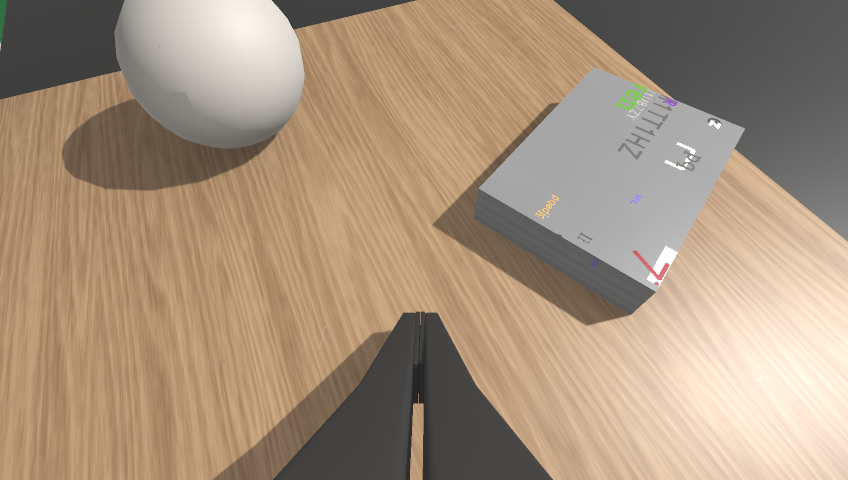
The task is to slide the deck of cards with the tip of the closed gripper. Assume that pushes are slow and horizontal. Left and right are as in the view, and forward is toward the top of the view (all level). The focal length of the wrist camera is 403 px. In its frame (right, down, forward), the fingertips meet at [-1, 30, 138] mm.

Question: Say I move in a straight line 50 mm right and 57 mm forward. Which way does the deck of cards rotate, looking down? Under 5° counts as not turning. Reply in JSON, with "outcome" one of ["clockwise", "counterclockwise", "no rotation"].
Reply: {"outcome": "clockwise"}
